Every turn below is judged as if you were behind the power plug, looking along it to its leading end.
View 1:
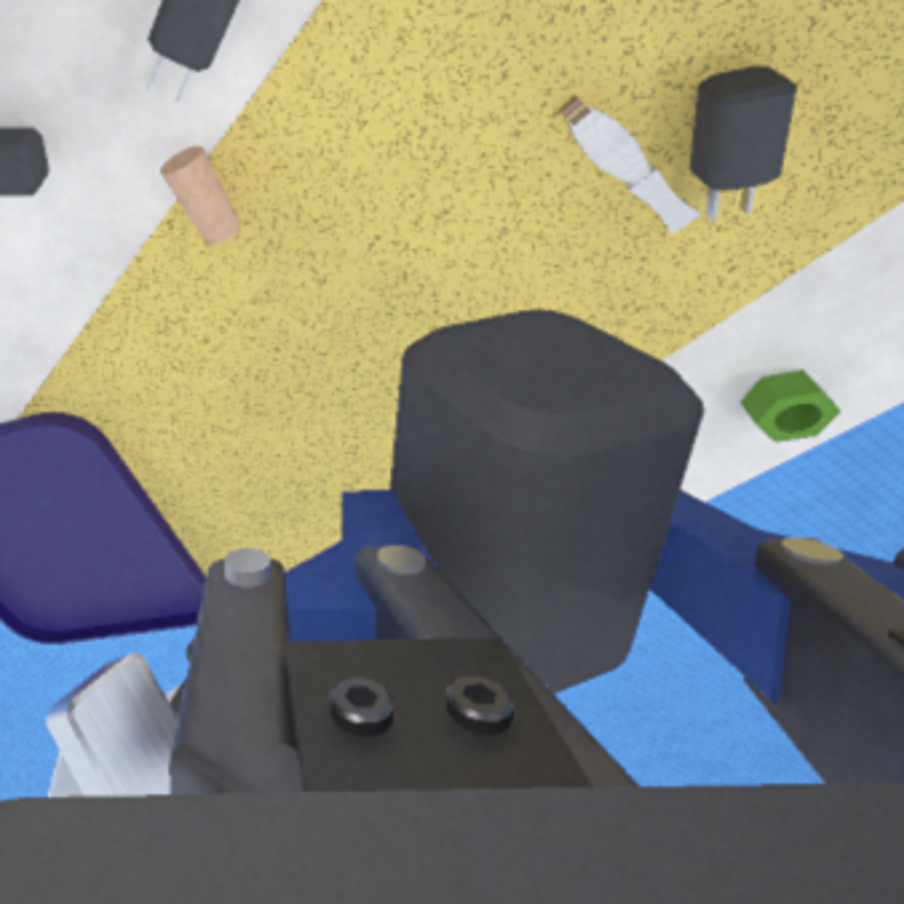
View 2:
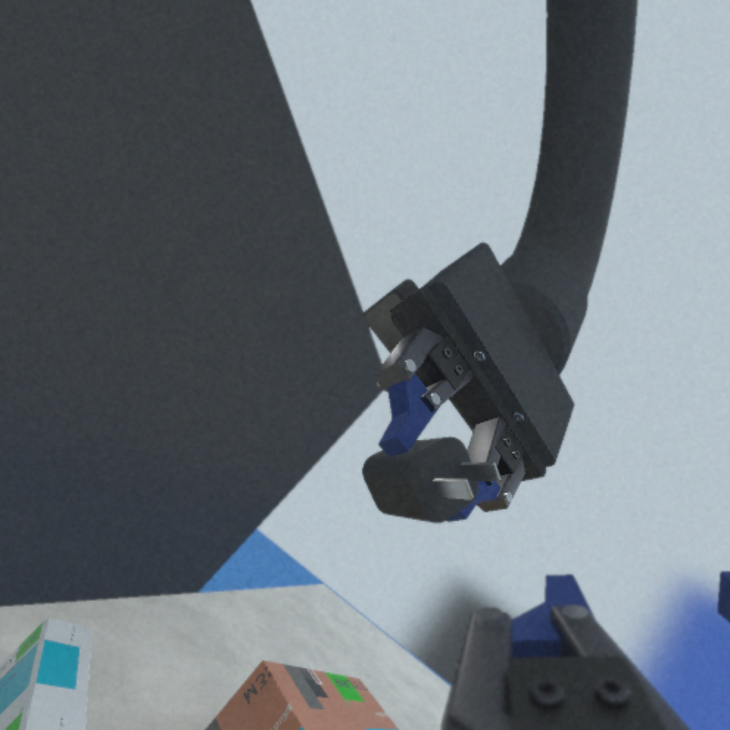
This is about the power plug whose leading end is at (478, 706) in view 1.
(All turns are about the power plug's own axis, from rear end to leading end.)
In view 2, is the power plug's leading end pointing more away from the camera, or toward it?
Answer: toward

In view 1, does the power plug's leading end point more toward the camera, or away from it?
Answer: away

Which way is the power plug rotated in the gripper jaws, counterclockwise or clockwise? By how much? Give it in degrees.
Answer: 19.8° counterclockwise
